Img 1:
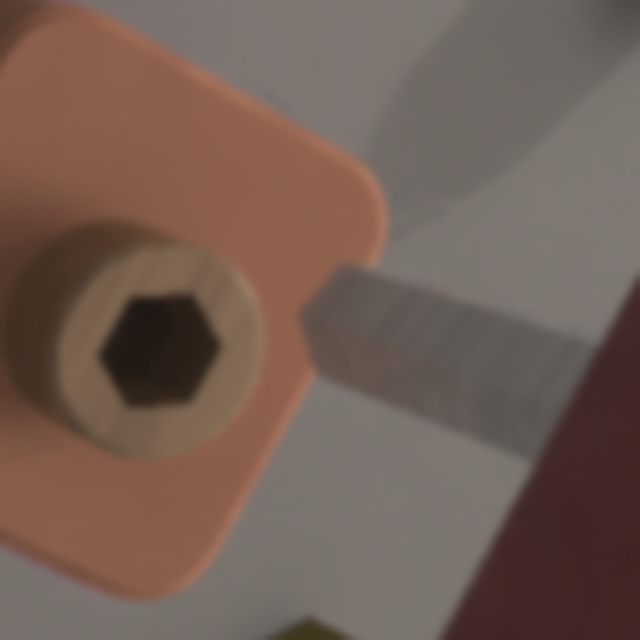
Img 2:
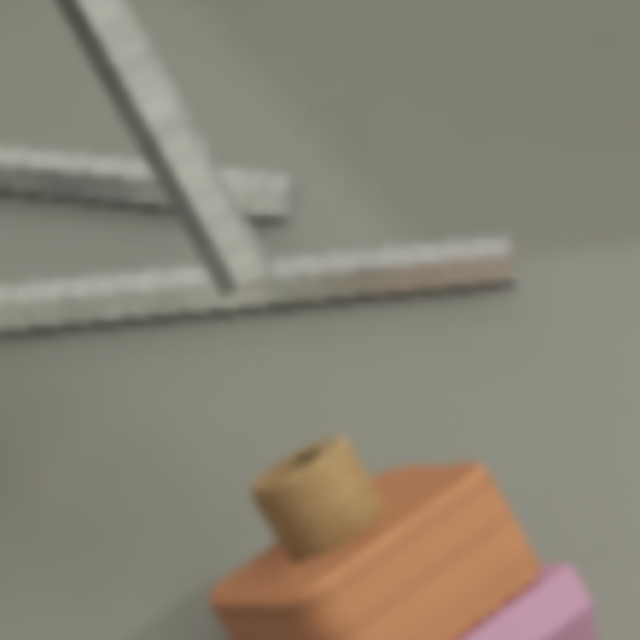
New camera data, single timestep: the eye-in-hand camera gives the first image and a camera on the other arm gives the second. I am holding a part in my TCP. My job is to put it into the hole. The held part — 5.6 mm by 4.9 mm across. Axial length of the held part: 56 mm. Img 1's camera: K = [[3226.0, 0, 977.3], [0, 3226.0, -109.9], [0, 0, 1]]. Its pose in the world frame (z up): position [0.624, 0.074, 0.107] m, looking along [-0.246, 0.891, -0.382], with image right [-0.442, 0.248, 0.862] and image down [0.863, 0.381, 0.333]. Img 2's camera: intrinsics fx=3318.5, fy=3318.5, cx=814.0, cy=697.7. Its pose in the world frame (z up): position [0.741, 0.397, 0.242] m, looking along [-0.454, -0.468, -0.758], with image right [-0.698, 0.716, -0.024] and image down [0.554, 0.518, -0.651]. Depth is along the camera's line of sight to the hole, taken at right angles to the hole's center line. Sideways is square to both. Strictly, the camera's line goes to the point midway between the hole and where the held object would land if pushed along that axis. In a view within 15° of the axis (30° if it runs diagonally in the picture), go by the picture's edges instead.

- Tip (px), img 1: (355, 322)
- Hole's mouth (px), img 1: (160, 350)
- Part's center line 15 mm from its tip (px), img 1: (506, 376)
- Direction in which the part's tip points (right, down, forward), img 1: [-0.55, -0.03, 0.83]
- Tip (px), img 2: (248, 283)
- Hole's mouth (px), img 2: (296, 463)
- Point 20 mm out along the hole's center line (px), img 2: (187, 275)
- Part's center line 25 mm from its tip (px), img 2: (110, 37)
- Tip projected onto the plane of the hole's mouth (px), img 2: (336, 437)
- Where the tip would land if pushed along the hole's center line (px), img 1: (220, 268)
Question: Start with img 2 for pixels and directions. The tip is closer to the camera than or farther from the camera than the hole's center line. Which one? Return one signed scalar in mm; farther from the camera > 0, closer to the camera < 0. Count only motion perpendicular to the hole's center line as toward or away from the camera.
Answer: 1
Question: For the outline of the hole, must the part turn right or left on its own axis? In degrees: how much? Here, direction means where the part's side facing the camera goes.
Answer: Right, 12°
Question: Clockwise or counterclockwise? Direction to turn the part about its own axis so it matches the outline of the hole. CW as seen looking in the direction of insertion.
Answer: Counterclockwise
